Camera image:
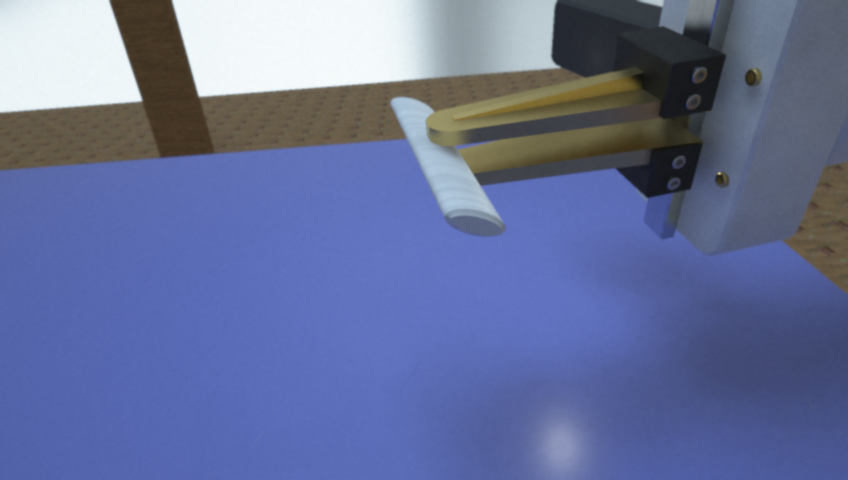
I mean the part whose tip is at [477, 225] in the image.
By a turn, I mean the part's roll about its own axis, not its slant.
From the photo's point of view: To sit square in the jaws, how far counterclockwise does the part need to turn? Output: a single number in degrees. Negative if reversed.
29.5

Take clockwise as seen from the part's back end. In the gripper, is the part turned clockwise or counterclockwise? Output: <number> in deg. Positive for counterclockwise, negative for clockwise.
29.5

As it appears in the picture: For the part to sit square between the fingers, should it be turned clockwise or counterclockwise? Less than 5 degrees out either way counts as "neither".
Counterclockwise
